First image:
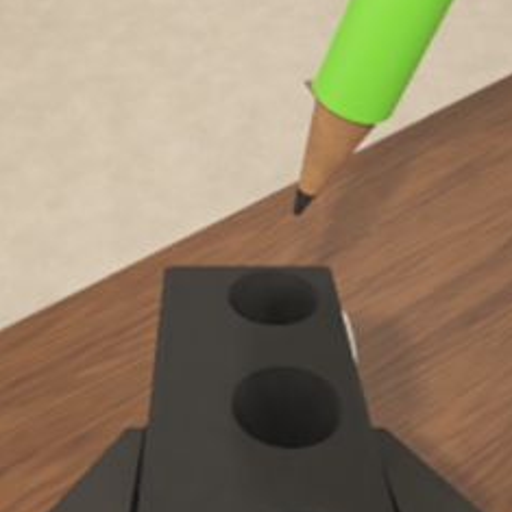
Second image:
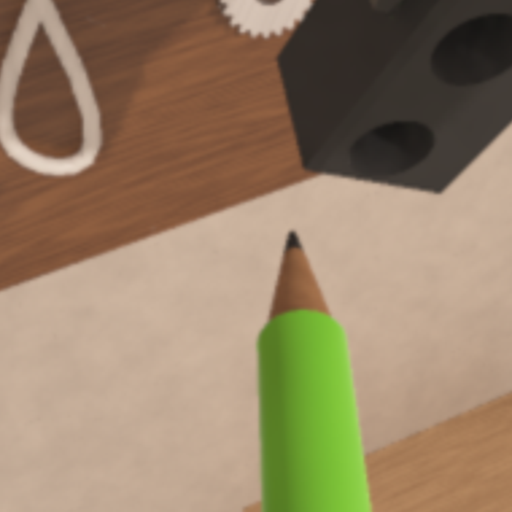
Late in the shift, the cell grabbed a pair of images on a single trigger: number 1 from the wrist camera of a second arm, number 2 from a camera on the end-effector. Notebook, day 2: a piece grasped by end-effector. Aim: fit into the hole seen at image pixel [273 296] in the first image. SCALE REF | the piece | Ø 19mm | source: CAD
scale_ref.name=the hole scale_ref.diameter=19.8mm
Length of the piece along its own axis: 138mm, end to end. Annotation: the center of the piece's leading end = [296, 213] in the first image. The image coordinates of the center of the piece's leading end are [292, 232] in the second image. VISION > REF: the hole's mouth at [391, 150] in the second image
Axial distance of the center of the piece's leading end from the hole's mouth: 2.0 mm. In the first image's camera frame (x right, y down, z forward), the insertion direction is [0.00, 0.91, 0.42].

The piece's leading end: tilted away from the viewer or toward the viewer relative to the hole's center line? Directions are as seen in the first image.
away
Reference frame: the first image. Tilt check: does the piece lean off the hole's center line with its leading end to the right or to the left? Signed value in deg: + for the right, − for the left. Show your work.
Leading end at [296, 213]
50 mm back along its center line: [375, 50]
If it were straight, that would be at [307, 21]
The difference has a component of 67.3 px to the right
At about 4.62 px/mm, that's 67.3 / 4.62 = 14.6 mm
Its rear end leans asin(14.6 / 50) = 17° that way, so its leading end points to the left
Answer: -17
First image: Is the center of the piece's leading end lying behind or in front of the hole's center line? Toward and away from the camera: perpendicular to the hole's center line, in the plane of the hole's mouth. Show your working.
The first image: leading end at [296, 213], hole at [273, 296]
The second image: leading end at [292, 232], hole at [391, 150]
Let g be the gap along the axis, d the offset away from the first image's camera, and s the offset to the right in the first image
s ≈ 4.4 mm
In the first image it looks 21.1 mm out along the axis: 0.81 g + 0.59 d - 0.01 s = 21.1
In the second image it looks -28.5 mm across the axis (right is positive): -0.77 d - 0.63 s = -28.5
Solving: g = 1.8 mm, d = 33.4 mm
Answer: behind
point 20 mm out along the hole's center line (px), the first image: [276, 216]
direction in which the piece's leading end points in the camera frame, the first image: [-0.27, 0.75, 0.61]
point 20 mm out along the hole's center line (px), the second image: [414, 224]
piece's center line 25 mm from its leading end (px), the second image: [298, 302]
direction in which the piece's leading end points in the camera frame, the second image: [-0.02, -0.62, 0.78]
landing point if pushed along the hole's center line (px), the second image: [290, 226]
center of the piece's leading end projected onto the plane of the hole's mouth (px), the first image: [296, 220]
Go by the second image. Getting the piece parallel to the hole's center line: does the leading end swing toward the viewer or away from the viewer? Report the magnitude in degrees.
20 degrees toward
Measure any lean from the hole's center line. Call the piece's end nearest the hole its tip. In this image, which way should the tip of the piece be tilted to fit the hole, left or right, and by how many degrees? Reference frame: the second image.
Left, 3 degrees
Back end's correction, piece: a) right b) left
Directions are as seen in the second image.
a
